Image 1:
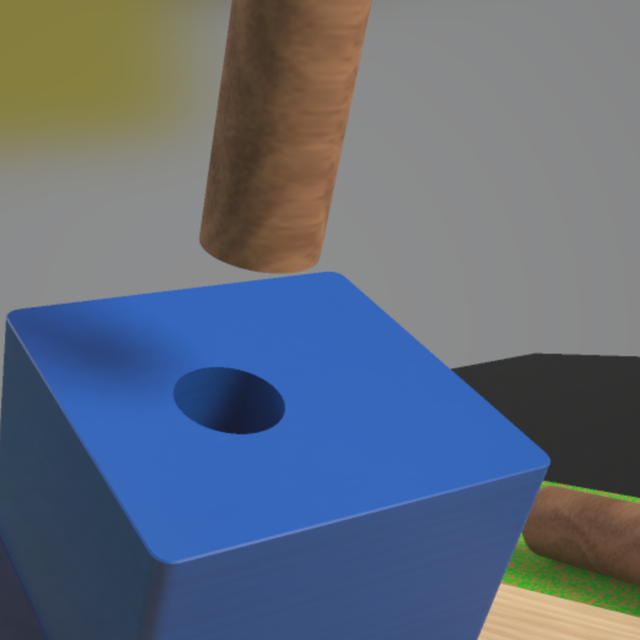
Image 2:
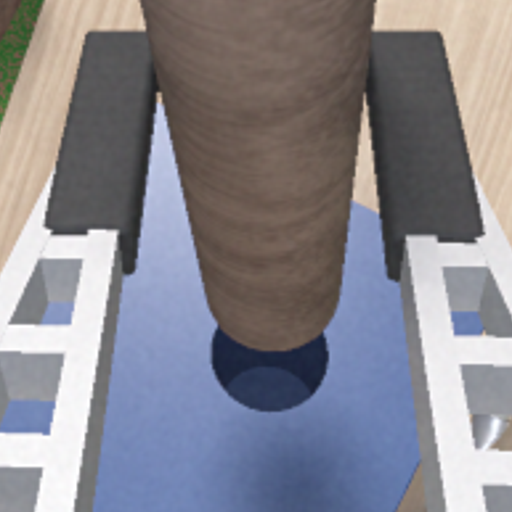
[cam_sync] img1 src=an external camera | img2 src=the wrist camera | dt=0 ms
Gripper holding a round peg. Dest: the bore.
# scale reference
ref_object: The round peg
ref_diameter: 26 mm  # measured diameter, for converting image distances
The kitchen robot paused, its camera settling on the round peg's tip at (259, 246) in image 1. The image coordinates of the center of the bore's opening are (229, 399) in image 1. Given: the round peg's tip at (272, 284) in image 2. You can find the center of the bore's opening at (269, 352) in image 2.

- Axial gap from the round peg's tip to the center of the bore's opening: 4.02 cm
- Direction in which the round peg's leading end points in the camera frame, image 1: [-0.13, 0.87, 0.47]
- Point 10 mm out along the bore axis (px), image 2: (269, 337)
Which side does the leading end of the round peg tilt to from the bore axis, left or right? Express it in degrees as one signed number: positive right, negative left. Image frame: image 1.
+1
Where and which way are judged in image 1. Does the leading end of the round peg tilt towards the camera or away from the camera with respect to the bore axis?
Towards
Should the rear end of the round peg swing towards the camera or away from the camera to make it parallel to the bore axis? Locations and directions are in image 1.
Towards
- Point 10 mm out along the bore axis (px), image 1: (236, 363)
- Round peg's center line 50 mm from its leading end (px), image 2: (266, 170)
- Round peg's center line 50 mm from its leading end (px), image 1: (300, 6)
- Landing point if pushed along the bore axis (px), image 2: (269, 352)
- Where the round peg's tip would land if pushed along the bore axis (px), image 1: (229, 399)
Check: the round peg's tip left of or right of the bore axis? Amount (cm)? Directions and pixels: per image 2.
Right, 0.02 cm
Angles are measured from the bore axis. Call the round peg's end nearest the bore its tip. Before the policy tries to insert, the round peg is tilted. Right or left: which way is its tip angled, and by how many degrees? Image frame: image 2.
Right, 2 degrees
